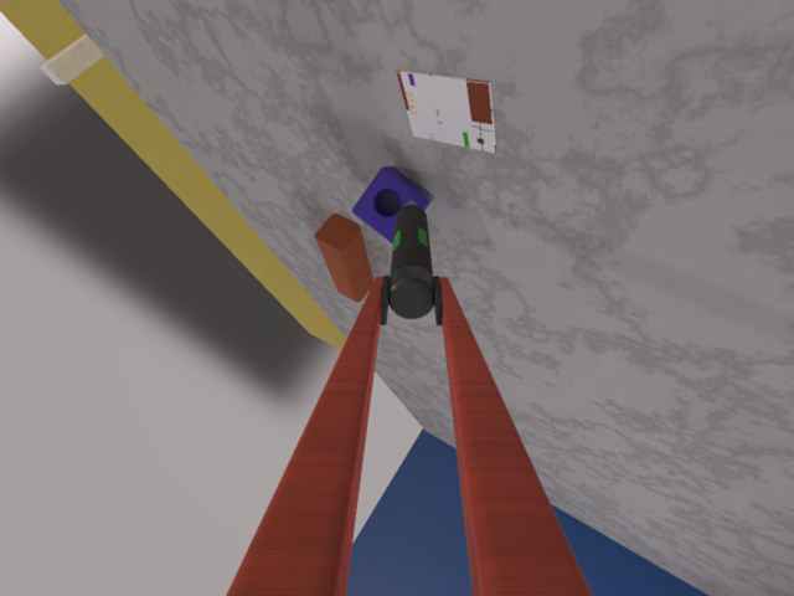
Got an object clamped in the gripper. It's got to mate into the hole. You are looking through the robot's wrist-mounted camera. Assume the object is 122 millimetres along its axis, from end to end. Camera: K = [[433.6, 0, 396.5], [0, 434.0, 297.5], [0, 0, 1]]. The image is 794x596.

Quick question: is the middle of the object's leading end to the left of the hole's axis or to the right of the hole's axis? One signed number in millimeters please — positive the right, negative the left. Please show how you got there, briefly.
Leading end at [411, 199], hole at [387, 203]
Gap along the axis ≈ 7.2 mm
Pushed straight in, it lands at [412, 198]
Its miss has a component of 25.2 px to the right
Scale that way ≈ 1.65 px/mm
Offset = 25.2 / 1.65 = 15.3 mm
Answer: 15.3
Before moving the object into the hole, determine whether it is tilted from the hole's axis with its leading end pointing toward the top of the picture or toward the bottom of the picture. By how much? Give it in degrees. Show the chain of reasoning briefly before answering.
Leading end at [411, 199]
50 mm back along its center line: [411, 228]
If it were straight, that would be at [401, 209]
The difference has a component of 19.0 px toward the bottom of the picture
At about 2.11 px/mm, that's 19.0 / 2.11 = 9.0 mm
Its rear end leans asin(9.0 / 50) = 10° that way, so its leading end points toward the top of the picture
Answer: Up, 10 degrees
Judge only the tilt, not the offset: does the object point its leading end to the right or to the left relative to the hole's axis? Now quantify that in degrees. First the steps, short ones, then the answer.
Leading end at [411, 199]
50 mm back along its center line: [411, 228]
If it were straight, that would be at [401, 209]
The difference has a component of 10.1 px to the right
At about 2.08 px/mm, that's 10.1 / 2.08 = 4.9 mm
Its rear end leans asin(4.9 / 50) = 6° that way, so its leading end points to the left
Answer: Left, 6 degrees
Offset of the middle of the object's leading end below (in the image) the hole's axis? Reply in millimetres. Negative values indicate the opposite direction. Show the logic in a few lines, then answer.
Leading end at [411, 199], hole at [387, 203]
Gap along the axis ≈ 7.2 mm
Pushed straight in, it lands at [412, 198]
Its miss has a component of 5.2 px toward the top of the picture
Scale that way ≈ 1.7 px/mm
Offset = 5.2 / 1.7 = 3.1 mm
Answer: -3.1
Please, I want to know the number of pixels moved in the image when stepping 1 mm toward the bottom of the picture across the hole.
1.7
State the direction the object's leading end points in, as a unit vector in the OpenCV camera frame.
[0.03, -0.48, 0.88]
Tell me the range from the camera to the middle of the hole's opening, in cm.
26.9 cm
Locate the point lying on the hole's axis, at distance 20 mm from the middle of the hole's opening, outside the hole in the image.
[381, 206]
